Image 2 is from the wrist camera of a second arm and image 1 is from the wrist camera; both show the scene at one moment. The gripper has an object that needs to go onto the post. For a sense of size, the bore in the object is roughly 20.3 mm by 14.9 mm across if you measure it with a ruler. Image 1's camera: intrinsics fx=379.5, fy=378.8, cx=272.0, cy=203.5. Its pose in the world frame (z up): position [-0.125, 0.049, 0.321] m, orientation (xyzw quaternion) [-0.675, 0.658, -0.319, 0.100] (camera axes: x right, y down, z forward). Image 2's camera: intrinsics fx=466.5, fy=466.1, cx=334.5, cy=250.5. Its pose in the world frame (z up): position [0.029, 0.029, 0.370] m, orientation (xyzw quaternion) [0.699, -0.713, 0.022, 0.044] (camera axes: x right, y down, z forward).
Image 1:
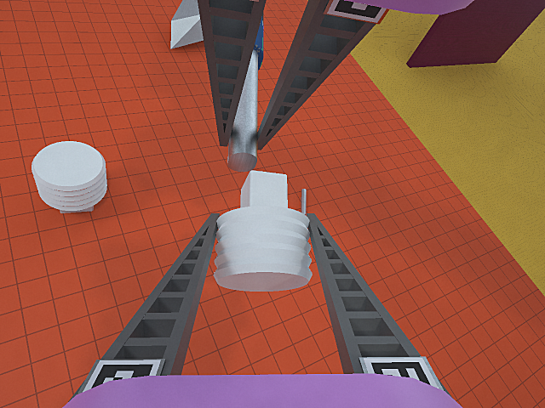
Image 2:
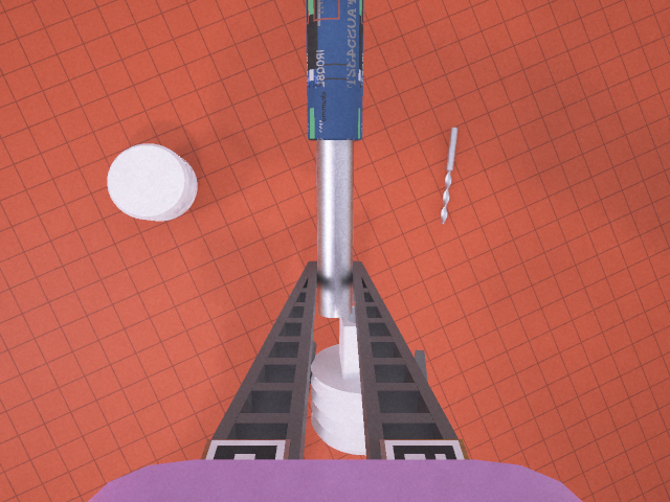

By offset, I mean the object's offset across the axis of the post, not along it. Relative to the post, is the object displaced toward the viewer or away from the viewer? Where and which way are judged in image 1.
Away from the viewer

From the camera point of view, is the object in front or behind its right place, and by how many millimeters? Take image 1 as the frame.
Behind, 10 mm

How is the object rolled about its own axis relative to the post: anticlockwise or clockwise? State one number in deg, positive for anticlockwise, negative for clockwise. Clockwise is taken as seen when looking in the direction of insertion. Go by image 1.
-3.5

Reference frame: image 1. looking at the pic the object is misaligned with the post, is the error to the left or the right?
to the right

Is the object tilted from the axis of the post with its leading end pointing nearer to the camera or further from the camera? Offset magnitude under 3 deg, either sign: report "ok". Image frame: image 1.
ok

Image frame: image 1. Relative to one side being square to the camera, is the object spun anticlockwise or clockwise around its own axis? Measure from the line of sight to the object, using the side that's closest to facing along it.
Clockwise

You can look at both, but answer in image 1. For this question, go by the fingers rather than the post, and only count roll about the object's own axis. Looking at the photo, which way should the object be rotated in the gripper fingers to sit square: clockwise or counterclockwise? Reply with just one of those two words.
counterclockwise

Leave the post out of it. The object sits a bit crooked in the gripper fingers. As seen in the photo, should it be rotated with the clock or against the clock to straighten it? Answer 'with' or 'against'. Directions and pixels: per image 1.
against
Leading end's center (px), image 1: [263, 182]
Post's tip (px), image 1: [242, 162]
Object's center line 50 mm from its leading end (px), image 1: [262, 278]
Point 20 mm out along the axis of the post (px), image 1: [241, 199]
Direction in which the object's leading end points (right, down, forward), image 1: [-0.01, -0.92, 0.40]
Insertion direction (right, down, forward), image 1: [-0.01, -0.92, 0.40]
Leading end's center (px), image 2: [363, 315]
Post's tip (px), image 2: [335, 309]
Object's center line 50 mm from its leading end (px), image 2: [361, 419]
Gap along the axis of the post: 6 mm
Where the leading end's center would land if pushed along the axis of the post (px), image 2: [363, 302]
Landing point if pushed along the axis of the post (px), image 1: [263, 172]
